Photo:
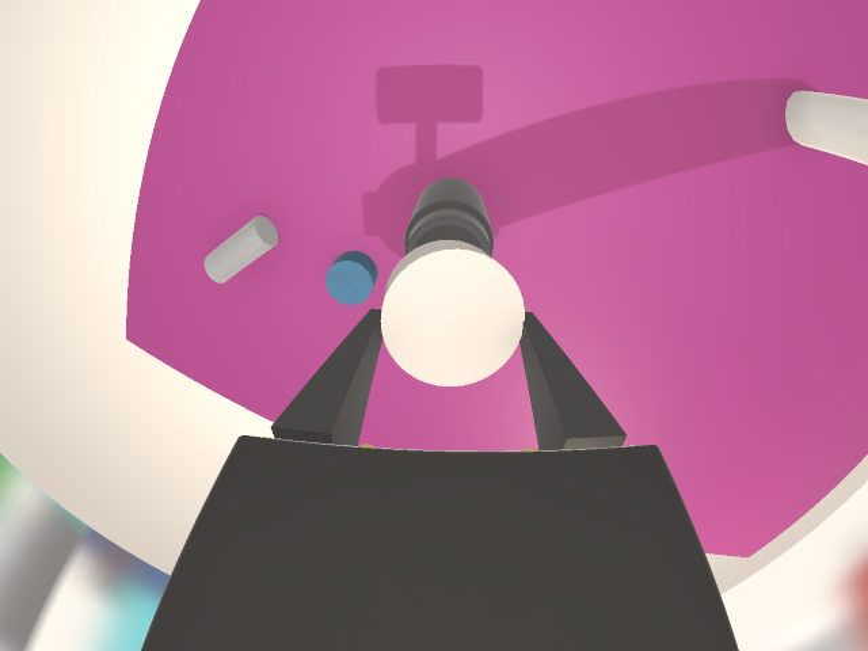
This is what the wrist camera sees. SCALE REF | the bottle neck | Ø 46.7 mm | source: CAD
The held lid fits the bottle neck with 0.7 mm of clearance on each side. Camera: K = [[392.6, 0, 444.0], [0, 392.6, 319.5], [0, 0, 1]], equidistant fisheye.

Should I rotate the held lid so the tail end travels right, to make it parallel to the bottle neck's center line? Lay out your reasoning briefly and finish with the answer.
Leading end at (446, 301)
20 mm back along its center line: (452, 316)
If it were straight, that would be at (445, 325)
The difference has a component of 6.1 px right
At about 2.67 px/mm, that's 6.1 / 2.67 = 2.3 mm
Its tail end leans asin(2.3 / 20) = 7° that way, so its leading end points left
=> No
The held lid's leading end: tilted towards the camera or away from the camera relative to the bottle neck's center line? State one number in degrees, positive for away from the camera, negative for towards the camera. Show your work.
Leading end at (446, 301)
20 mm back along its center line: (452, 316)
If it were straight, that would be at (445, 325)
The difference has a component of 9.0 px towards the camera
At about 2.32 px/mm, that's 9.0 / 2.32 = 3.9 mm
Its tail end leans asin(3.9 / 20) = 11° that way, so its leading end points away from the camera
=> 11
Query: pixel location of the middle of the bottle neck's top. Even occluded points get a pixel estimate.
(448, 258)
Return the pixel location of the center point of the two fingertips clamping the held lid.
(451, 319)
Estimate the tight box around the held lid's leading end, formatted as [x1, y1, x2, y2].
[384, 239, 507, 358]
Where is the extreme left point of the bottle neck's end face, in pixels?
(406, 257)
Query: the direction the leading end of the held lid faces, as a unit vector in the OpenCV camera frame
[-0.10, -0.32, 0.94]
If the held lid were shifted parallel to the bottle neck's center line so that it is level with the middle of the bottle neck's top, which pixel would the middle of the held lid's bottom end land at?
(448, 258)
